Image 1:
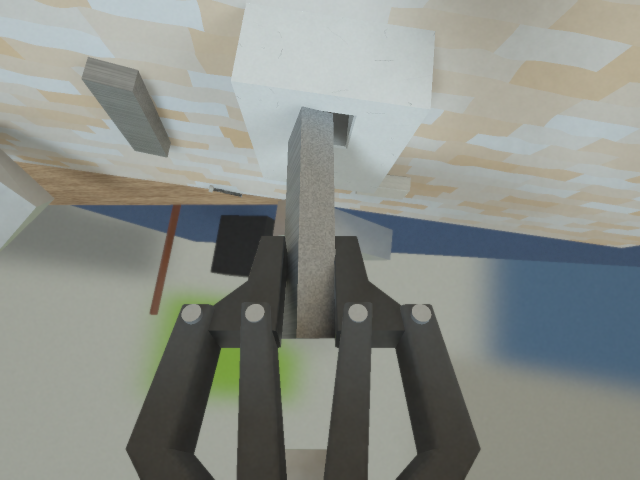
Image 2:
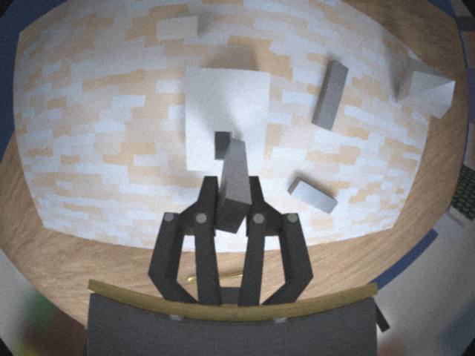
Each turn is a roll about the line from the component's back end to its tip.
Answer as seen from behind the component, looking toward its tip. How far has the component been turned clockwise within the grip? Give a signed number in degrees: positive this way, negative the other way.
18

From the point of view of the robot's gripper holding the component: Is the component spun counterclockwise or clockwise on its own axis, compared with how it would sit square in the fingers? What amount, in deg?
Clockwise, 18°

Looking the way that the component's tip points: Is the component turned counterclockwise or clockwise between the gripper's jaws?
Clockwise
